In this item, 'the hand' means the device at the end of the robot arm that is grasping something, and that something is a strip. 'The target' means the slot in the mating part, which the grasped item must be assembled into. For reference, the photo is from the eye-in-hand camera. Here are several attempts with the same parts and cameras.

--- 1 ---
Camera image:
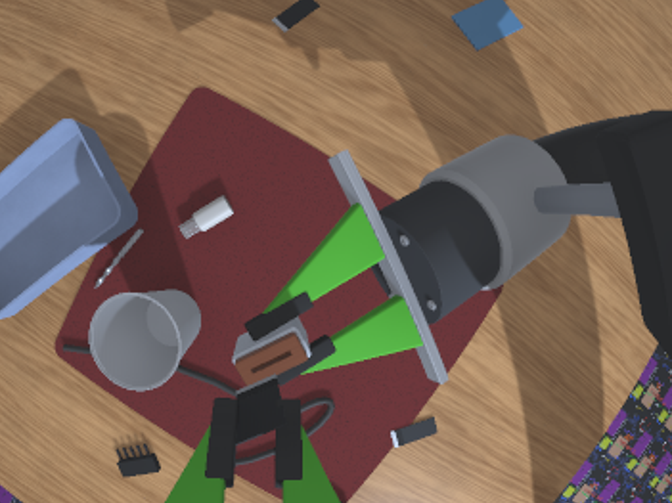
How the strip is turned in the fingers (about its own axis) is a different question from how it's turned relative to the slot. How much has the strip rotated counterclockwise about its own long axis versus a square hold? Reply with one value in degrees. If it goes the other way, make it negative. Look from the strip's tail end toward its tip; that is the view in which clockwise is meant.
24
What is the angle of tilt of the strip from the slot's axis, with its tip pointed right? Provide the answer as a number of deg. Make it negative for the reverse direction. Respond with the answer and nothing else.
-4
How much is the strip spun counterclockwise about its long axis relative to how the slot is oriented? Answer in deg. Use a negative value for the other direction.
-3
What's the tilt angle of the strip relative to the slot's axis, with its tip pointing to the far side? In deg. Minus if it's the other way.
3

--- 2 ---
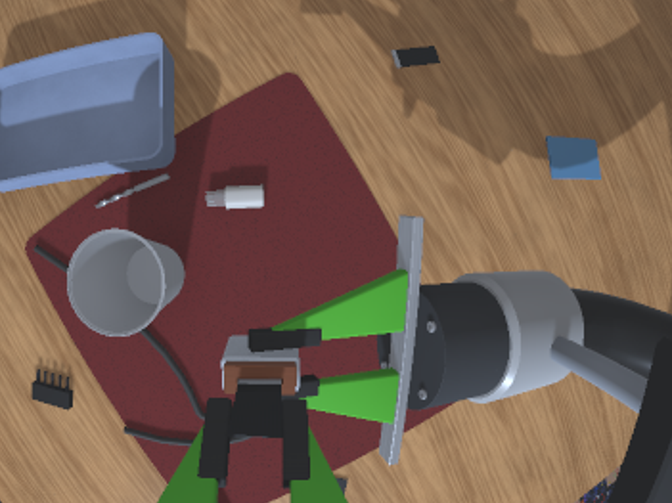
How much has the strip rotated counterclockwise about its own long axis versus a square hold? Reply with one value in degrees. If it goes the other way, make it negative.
0
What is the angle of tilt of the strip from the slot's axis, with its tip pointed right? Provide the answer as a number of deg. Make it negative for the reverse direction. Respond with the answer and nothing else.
0
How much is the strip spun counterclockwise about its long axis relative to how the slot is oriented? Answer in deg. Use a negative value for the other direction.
0
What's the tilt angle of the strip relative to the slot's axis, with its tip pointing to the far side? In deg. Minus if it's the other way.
0

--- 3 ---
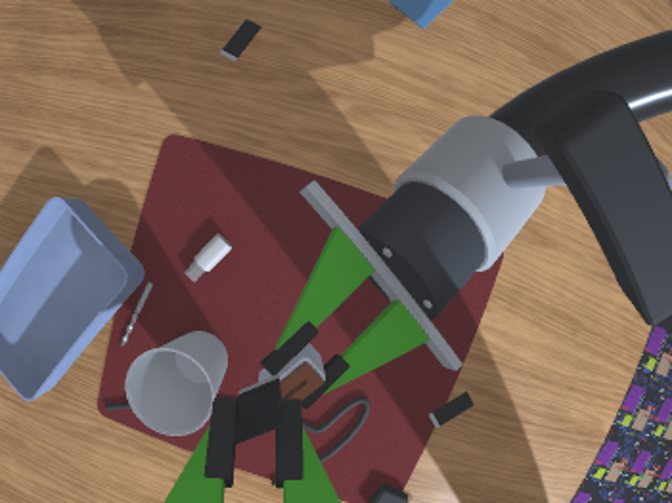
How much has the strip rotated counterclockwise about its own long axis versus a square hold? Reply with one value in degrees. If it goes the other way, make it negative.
24
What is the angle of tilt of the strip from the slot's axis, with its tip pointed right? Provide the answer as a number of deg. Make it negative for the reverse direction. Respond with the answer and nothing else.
-3
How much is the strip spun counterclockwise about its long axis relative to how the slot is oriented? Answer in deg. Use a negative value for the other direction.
-18
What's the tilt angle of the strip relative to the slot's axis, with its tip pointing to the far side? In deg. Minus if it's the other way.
3

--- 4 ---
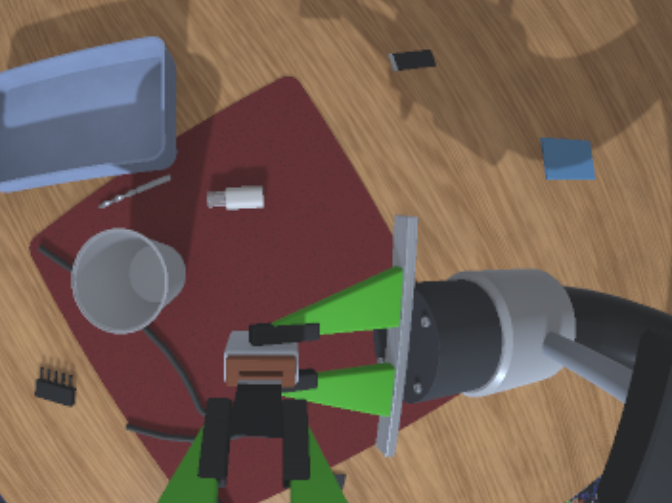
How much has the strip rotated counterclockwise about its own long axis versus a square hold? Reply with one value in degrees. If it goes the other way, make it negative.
0
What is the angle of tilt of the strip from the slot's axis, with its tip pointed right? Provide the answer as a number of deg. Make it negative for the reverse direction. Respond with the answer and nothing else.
0
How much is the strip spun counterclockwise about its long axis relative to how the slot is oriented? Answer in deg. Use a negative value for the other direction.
0
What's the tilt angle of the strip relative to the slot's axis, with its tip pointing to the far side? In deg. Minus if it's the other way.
0

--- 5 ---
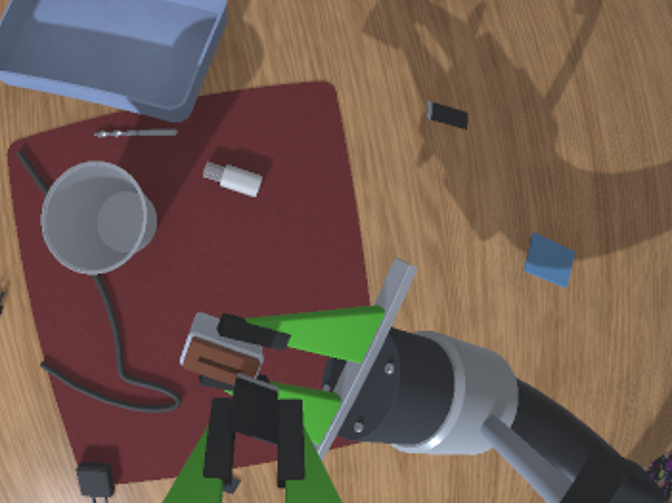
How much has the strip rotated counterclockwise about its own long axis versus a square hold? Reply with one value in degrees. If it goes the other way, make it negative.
-21
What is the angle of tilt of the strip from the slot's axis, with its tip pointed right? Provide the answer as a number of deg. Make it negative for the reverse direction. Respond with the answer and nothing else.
5
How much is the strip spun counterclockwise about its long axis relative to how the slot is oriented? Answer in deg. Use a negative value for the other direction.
0
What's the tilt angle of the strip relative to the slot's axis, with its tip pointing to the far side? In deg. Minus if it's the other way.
1

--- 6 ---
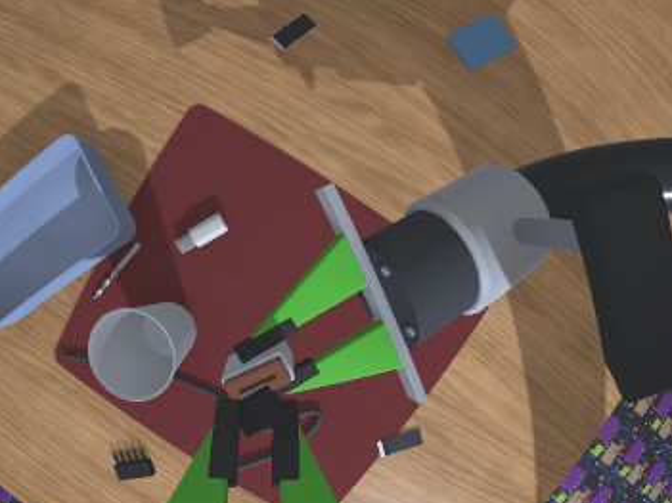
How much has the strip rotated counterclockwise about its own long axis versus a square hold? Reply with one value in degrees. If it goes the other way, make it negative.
29
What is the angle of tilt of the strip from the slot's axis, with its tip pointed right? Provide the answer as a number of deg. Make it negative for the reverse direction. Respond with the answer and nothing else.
-13
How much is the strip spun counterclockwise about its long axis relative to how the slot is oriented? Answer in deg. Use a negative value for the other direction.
0
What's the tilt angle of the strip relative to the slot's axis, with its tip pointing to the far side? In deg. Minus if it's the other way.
15
